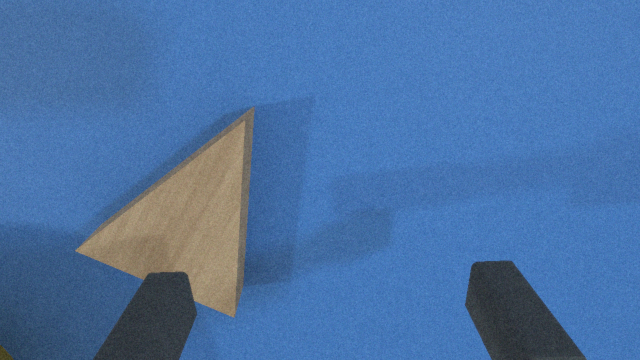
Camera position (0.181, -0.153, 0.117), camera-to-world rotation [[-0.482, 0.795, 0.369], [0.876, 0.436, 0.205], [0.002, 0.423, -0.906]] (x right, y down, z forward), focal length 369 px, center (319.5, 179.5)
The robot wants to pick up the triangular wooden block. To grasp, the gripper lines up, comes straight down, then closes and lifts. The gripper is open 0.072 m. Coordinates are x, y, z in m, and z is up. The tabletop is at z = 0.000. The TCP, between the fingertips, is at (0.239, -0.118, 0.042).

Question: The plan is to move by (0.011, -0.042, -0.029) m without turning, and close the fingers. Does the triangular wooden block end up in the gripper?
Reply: Yes
